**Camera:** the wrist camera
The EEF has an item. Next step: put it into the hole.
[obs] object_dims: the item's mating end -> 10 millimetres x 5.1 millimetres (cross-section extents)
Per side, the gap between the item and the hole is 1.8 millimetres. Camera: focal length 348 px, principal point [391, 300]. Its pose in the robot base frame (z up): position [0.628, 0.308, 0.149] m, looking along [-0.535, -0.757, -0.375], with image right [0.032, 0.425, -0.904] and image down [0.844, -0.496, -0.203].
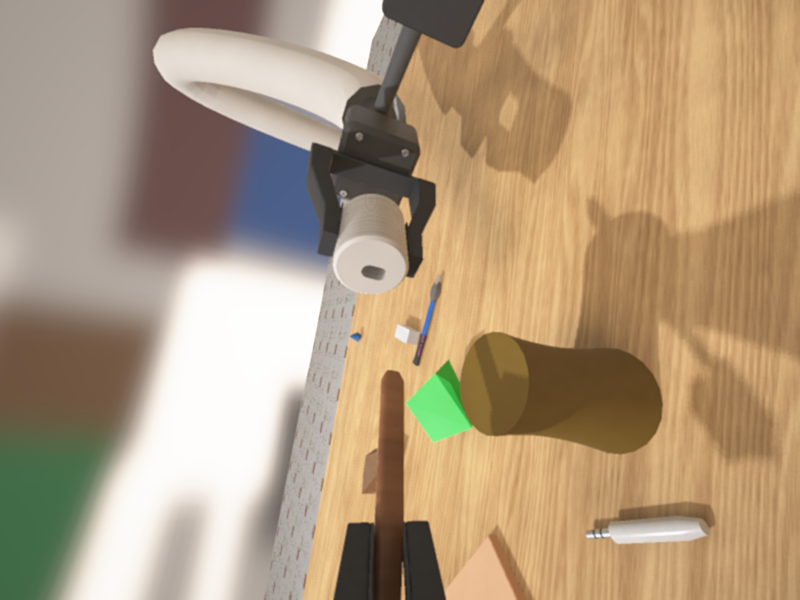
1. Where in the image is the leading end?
[392, 372]
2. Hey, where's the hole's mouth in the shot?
[374, 272]
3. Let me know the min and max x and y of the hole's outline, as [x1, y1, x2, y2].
[361, 265, 386, 280]
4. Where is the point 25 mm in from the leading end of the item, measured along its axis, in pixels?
[391, 432]
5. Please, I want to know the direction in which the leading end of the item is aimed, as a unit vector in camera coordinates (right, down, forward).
[0.02, -0.78, 0.63]
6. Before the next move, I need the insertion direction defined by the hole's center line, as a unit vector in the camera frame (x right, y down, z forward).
[-0.03, -0.70, 0.71]
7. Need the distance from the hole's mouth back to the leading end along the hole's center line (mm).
57
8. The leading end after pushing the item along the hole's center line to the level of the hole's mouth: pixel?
[389, 282]
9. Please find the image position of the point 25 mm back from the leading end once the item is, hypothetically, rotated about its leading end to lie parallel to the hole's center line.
[394, 429]
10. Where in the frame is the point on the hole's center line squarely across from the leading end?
[372, 362]
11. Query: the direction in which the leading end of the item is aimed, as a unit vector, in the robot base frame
[-0.99, -0.08, -0.10]
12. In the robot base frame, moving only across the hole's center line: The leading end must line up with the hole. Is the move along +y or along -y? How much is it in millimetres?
3 mm +y
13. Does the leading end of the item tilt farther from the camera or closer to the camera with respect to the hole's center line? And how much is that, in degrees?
6.7 degrees closer
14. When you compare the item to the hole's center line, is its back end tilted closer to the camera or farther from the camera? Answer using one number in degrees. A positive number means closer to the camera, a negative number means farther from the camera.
-6.7
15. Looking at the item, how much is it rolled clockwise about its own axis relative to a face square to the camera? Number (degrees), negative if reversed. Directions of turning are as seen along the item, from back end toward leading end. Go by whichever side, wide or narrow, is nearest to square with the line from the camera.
20.3
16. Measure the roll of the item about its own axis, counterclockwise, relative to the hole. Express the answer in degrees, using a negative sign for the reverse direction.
-1.0
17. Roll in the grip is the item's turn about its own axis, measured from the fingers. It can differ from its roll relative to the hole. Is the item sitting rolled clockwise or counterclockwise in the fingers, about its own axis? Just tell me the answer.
Clockwise
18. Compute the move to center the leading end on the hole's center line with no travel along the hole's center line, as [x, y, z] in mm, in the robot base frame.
[-1.7, 2.9, 10.4]
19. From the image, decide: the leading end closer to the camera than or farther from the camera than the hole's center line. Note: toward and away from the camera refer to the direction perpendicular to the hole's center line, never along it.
Farther
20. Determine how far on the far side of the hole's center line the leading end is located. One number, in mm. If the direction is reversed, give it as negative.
7
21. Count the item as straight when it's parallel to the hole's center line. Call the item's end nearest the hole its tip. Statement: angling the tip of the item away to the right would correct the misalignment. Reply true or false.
false
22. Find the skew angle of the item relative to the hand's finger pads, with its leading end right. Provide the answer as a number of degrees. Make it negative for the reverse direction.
2.8
